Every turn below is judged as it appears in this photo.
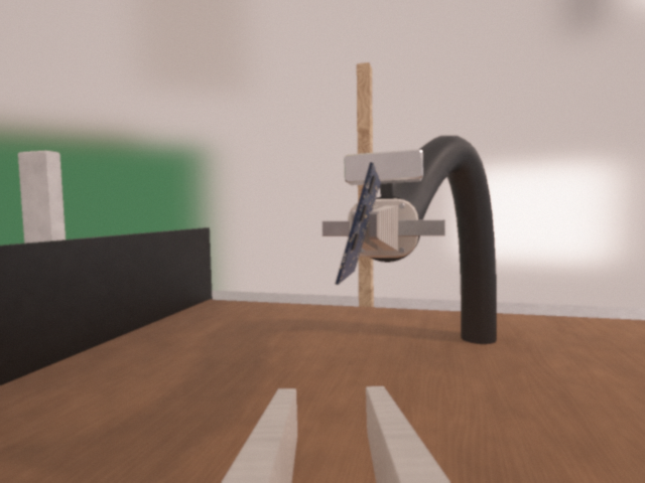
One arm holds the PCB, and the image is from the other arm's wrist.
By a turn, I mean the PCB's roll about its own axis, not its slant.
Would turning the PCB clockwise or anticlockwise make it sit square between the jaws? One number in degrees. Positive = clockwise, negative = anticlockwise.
-16.3
